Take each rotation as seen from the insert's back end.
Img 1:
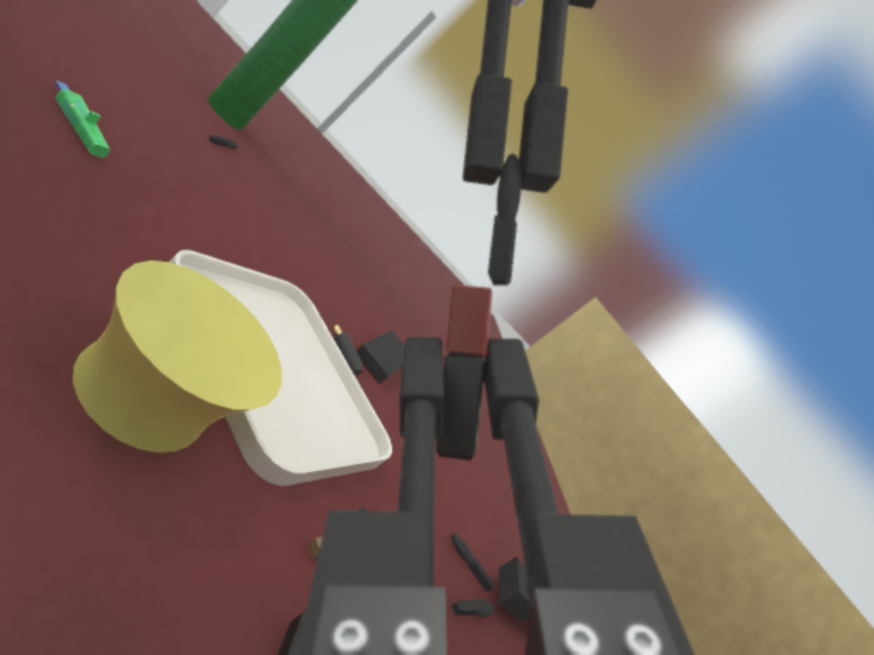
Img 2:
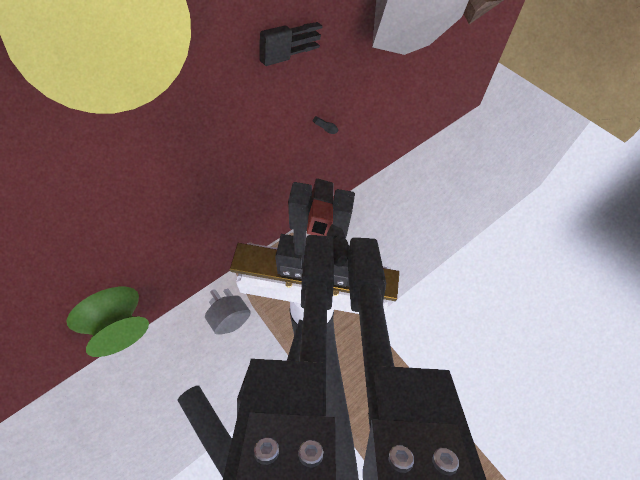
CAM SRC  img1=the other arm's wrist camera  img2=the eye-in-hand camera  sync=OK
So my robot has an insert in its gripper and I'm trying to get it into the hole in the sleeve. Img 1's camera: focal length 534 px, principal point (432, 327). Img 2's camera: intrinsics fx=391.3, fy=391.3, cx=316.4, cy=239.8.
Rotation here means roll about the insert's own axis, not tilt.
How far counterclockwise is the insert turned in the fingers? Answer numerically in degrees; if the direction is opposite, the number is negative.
-23
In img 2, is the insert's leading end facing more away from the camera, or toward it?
Away
